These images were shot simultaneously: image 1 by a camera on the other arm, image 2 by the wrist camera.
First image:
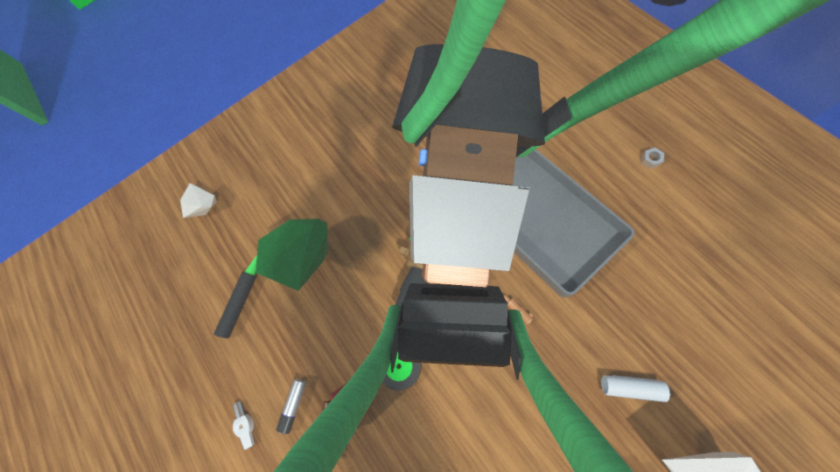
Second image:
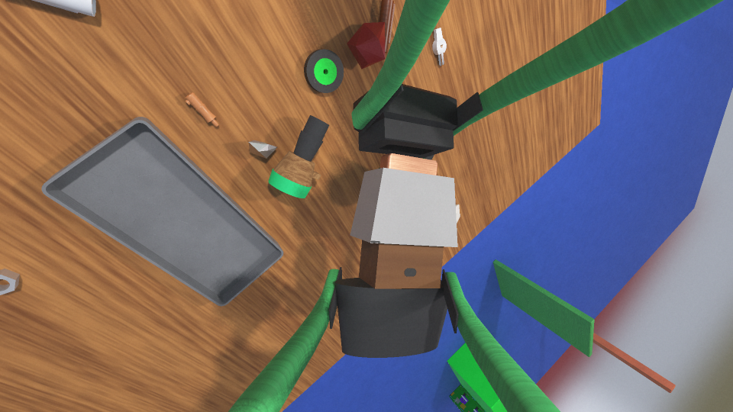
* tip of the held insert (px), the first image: [454, 282]
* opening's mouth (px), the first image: [454, 292]
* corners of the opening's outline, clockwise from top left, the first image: [422, 287], [486, 289], [489, 297], [420, 294]
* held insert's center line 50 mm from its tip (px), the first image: [468, 147]
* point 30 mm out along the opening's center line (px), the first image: [456, 213]
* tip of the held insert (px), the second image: [409, 158]
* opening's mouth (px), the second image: [406, 149]
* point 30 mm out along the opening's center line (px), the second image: [408, 217]
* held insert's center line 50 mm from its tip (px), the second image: [399, 272]
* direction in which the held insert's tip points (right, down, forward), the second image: [0.09, -1.00, 0.01]
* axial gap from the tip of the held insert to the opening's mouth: 4 mm
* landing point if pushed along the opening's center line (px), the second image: [409, 148]
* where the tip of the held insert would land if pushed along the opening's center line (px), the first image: [454, 293]
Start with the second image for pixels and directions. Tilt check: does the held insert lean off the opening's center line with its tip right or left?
right
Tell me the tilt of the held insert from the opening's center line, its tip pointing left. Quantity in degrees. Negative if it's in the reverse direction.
-7
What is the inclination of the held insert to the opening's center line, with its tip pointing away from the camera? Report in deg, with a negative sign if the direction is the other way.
-2
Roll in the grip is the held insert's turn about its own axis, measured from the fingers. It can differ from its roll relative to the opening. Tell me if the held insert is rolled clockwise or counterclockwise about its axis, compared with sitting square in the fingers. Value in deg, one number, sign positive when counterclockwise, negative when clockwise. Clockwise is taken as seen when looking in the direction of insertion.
-25
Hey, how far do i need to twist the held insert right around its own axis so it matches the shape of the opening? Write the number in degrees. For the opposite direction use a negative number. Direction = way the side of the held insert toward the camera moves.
9
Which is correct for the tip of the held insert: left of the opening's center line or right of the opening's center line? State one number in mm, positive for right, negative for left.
1
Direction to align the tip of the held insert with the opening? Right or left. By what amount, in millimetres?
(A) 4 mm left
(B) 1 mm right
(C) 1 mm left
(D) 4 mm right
C
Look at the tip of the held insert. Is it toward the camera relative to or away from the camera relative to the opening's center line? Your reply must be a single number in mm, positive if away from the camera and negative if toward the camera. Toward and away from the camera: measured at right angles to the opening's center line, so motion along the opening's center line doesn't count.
-2
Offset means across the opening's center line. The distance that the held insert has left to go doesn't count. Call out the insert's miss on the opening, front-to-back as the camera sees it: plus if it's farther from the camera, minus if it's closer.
-2 mm
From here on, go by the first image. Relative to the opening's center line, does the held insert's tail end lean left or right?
right
